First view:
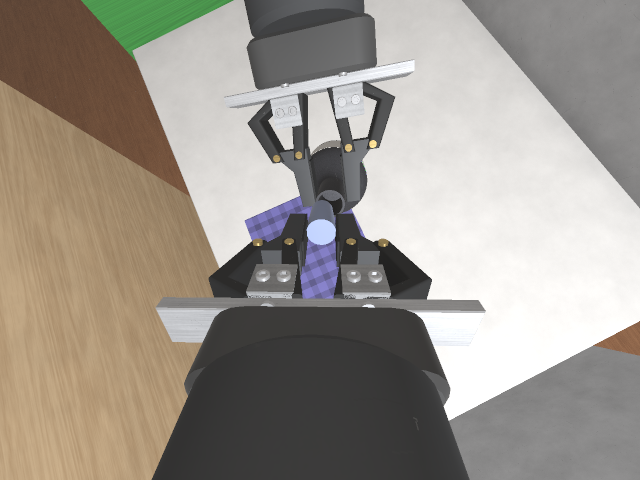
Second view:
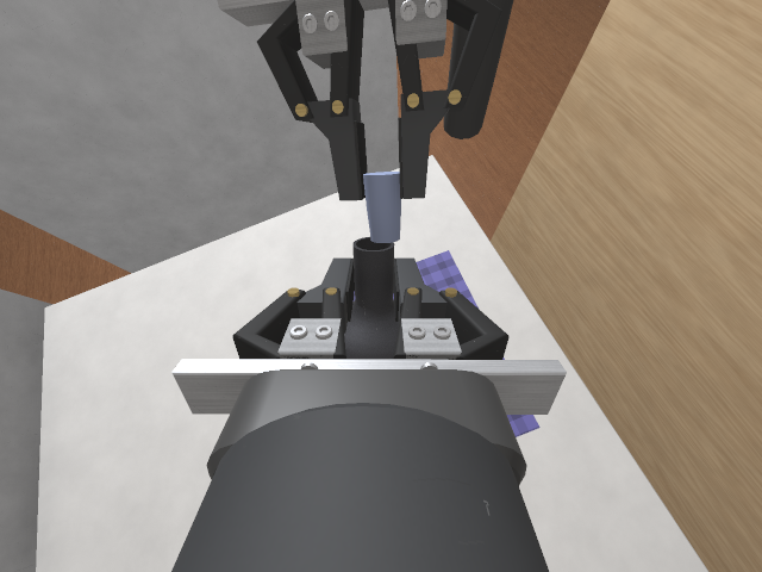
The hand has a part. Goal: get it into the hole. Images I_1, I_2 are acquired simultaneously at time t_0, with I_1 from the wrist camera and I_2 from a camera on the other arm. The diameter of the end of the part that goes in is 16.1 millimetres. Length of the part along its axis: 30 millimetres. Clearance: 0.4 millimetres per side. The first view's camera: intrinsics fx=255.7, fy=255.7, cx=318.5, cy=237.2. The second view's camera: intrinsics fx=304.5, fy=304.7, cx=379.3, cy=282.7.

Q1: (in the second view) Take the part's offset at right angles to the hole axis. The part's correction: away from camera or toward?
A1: Toward the camera.
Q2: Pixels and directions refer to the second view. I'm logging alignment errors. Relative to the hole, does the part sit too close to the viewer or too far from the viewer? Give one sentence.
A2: It sits too far from the viewer.
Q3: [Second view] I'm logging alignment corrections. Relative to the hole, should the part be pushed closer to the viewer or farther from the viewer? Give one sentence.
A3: It should be pushed closer to the viewer.
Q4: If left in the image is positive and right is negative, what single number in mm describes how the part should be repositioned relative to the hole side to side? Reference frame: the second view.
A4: +5.7 mm
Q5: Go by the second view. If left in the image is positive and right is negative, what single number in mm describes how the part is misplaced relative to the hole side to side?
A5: -5.7 mm
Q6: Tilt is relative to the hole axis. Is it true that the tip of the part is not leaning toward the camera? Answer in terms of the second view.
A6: No
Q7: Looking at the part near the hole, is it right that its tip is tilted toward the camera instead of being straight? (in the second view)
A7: Yes
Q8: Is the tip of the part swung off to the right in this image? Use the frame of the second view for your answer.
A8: Yes.
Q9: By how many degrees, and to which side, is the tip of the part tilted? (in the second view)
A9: 3° to the right
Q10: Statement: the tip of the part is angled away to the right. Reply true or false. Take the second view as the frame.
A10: true
